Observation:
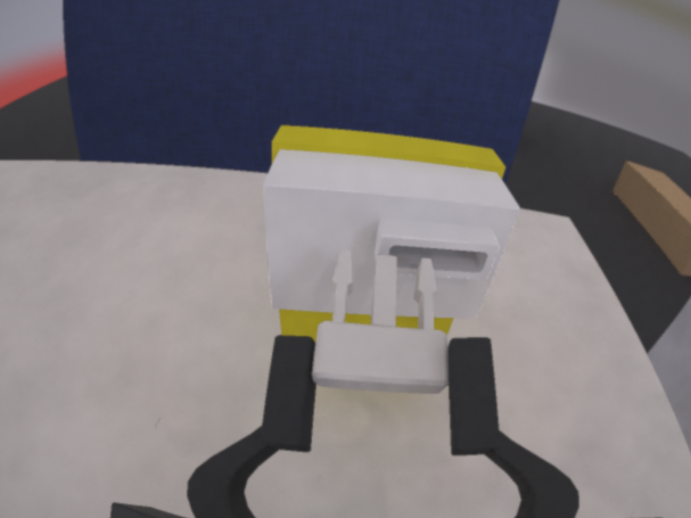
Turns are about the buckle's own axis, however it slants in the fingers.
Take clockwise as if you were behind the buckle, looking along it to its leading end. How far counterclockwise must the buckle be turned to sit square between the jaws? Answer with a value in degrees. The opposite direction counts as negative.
+10
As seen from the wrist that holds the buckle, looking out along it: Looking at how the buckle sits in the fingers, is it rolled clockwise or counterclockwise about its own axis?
clockwise
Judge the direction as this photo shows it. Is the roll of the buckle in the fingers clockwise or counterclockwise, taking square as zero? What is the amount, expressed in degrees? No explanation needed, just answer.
clockwise, 10°
